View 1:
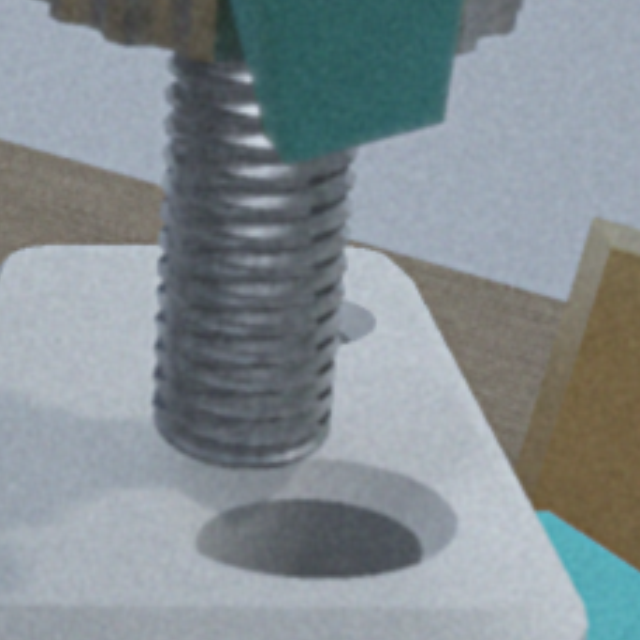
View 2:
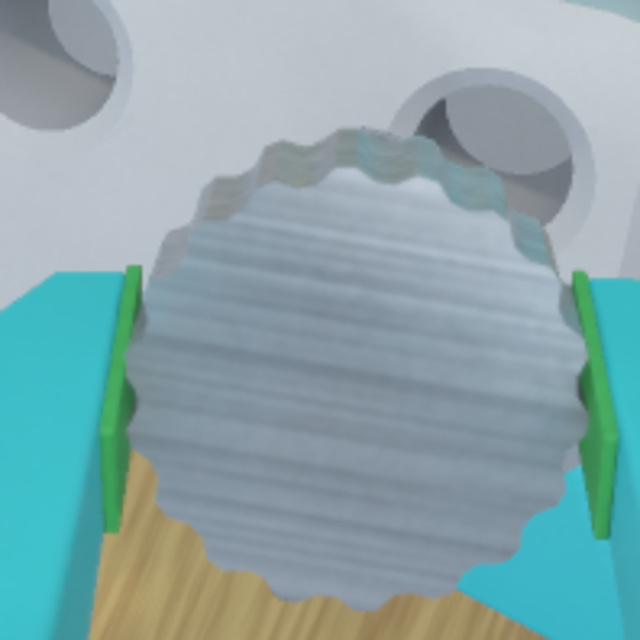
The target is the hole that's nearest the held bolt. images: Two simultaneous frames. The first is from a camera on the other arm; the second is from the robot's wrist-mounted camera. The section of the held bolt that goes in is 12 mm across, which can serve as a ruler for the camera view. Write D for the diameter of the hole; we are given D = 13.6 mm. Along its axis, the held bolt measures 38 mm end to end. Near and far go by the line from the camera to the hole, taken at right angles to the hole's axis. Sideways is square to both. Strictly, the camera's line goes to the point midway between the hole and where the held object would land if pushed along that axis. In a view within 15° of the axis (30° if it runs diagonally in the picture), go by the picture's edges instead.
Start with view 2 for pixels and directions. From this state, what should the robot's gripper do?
Swing the held bolt's rear end 9.7° left and 5.3° away from the camera, pivoting on its tip. Shift the held bolt 8 mm right and 6 mm toward the camera. Then guide it straight in.
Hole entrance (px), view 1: (308, 513)
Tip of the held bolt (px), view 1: (241, 423)
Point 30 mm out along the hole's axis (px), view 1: (319, 10)
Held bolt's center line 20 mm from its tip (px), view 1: (260, 137)
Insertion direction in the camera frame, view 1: [0.00, 0.98, 0.20]
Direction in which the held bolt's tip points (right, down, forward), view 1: [-0.04, 0.92, 0.38]
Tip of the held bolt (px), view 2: (363, 194)
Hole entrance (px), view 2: (487, 172)
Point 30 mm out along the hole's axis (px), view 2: (423, 312)
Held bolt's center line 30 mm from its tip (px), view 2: (357, 342)
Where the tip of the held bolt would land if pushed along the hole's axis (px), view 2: (368, 186)
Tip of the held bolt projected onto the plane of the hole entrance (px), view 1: (240, 453)
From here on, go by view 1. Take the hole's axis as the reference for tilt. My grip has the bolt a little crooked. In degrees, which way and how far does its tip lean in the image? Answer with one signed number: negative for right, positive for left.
3.0°
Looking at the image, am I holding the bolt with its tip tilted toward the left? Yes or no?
Yes
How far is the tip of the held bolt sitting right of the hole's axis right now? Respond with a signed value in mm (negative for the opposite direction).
-4
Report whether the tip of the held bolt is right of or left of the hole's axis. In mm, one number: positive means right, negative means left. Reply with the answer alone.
-4
